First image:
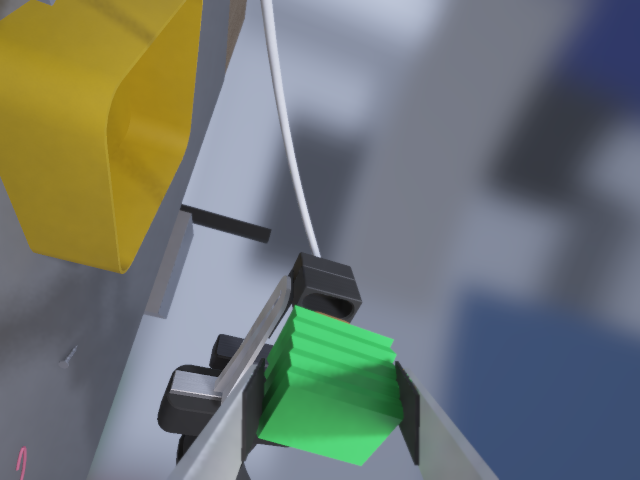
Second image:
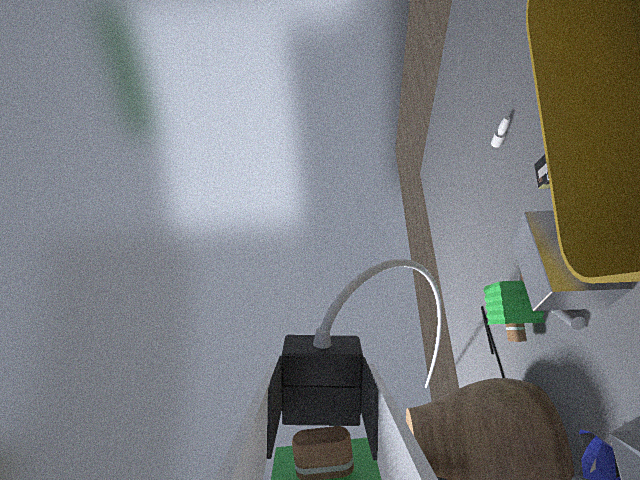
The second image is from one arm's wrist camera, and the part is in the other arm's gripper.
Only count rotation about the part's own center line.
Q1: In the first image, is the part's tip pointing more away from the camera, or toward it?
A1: Away
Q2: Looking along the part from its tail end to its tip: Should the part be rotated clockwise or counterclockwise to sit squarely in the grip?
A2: Counterclockwise
